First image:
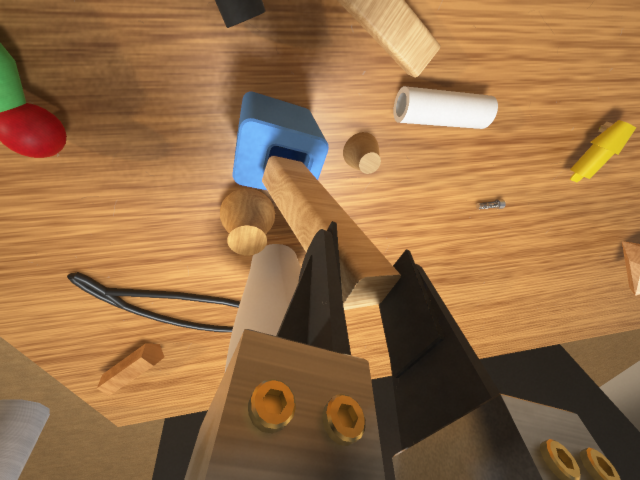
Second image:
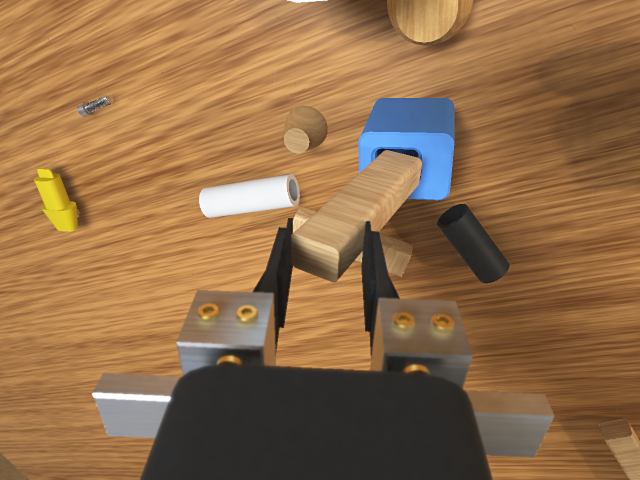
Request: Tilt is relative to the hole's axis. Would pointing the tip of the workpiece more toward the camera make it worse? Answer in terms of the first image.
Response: Yes
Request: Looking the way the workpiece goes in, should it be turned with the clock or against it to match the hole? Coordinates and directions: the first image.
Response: Against it
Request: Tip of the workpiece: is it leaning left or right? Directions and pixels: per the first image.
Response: Left.
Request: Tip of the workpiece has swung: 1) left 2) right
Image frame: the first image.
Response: 1
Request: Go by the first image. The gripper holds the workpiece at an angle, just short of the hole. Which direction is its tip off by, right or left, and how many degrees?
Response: Left, 15 degrees
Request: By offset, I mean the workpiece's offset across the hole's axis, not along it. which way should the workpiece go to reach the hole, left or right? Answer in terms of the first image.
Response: right
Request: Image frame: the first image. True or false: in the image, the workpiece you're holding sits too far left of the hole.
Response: True
